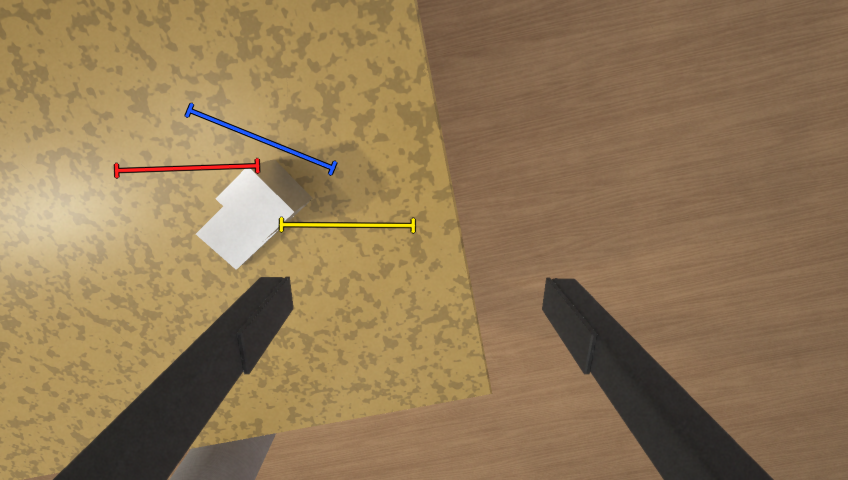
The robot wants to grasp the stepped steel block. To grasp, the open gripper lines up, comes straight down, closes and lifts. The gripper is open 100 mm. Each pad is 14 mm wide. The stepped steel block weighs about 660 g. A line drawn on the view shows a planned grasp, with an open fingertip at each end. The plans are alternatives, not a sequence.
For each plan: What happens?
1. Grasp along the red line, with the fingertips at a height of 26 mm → A finger hits the stepped steel block on the way in.
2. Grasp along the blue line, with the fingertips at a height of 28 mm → The fingers miss it, and close on air.
